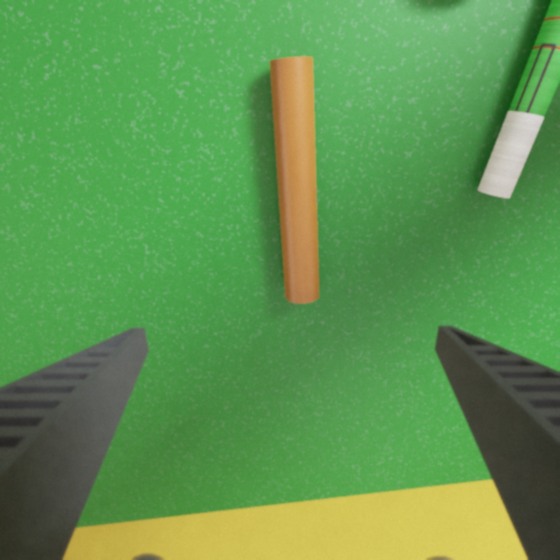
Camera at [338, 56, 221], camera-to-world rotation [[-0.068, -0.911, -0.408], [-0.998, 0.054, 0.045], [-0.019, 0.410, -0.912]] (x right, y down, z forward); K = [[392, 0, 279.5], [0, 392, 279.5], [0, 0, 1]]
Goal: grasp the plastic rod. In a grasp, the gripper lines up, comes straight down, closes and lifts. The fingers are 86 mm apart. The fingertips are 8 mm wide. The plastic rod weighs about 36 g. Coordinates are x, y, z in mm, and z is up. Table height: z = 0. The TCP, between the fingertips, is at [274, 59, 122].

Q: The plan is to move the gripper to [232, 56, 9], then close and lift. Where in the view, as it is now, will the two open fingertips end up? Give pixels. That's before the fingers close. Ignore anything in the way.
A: [228, 295] and [370, 294]

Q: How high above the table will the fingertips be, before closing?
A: 9 mm

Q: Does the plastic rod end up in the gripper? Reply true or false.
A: true
